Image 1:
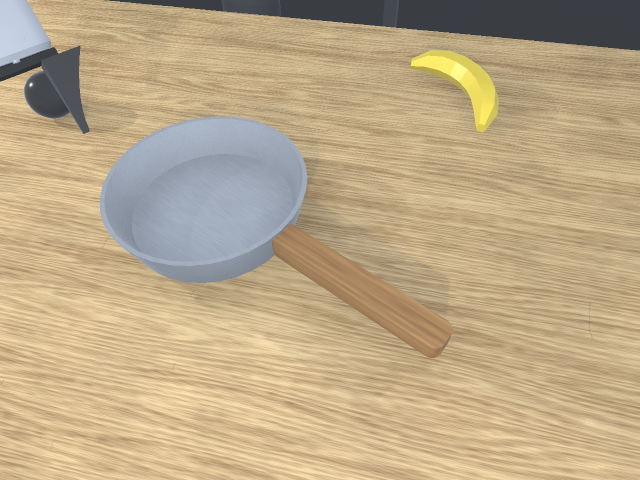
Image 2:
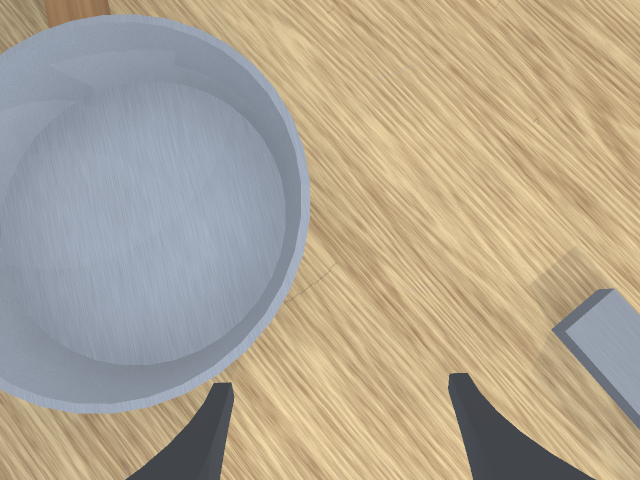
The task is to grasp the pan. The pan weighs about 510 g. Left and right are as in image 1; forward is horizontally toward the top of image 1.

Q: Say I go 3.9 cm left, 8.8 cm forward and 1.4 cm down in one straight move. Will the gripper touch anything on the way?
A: No
